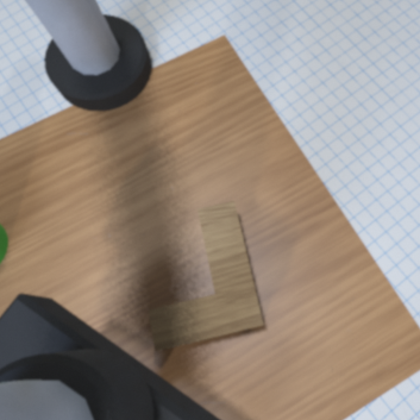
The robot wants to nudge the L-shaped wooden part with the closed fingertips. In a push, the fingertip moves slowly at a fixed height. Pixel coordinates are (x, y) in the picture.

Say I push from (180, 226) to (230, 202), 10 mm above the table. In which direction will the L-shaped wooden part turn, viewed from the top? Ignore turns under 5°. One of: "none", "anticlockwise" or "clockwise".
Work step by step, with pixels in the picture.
In the picture, it goes mostly right.
The center of mass is at (216, 285).
The push's line passes above the center of mass.
Pushing right, above the center of mass, turns it clockwise.
Answer: clockwise
